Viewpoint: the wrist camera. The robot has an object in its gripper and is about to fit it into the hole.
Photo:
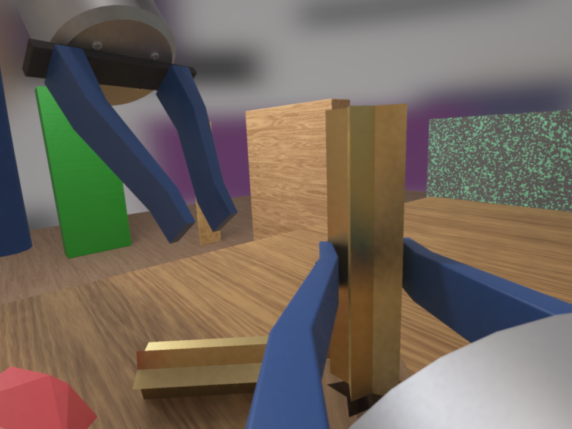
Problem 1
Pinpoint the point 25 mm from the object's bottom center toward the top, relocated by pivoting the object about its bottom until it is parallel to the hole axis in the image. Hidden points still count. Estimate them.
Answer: (367, 328)
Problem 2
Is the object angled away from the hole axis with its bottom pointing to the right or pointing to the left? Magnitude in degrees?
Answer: 0 degrees
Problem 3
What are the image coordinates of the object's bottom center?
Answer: (367, 378)
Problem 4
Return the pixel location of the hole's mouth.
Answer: (366, 391)
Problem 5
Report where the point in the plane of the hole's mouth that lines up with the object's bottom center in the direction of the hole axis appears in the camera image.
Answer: (367, 392)
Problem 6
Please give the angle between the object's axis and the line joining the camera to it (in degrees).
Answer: 53
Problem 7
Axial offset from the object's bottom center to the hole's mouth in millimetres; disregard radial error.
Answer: 7 mm
